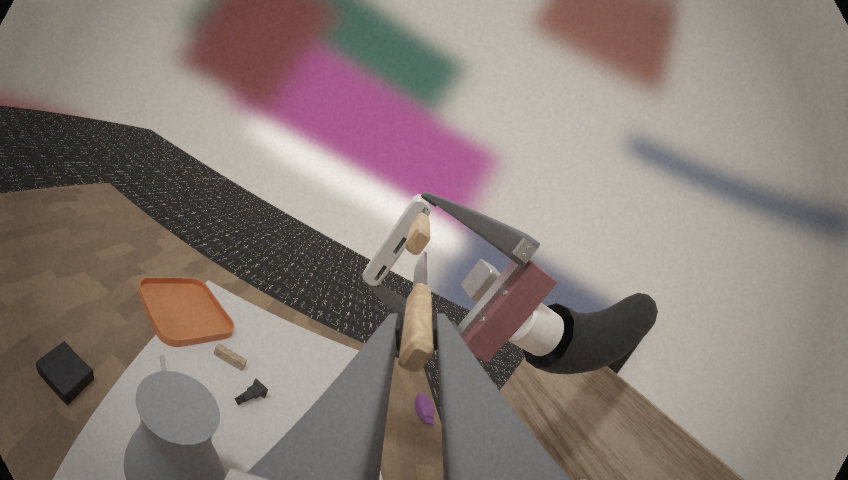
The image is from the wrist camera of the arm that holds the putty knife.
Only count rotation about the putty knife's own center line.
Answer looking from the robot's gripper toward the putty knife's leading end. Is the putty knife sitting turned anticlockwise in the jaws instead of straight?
no
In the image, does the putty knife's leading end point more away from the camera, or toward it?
away
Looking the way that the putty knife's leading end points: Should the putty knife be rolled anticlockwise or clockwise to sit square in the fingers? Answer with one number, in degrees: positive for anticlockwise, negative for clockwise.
30
